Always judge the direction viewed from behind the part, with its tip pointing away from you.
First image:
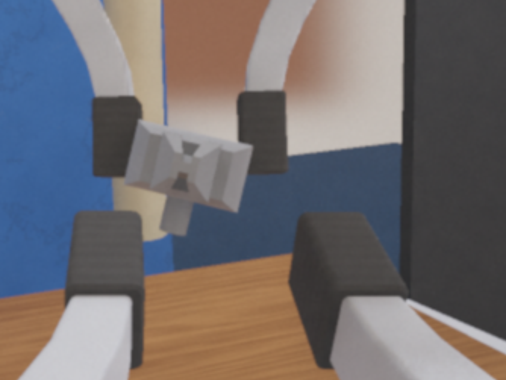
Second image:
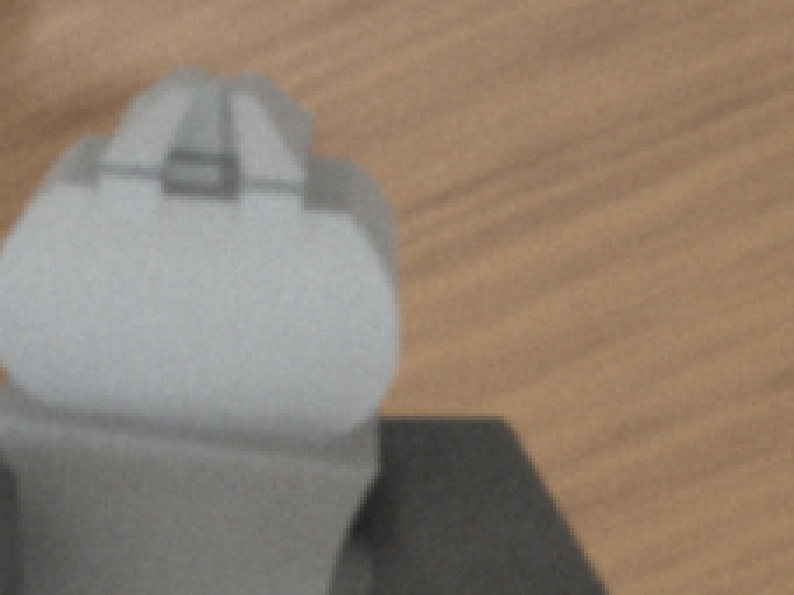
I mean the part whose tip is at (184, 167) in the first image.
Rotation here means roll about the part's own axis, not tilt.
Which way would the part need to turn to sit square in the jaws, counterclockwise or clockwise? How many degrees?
clockwise, 15°
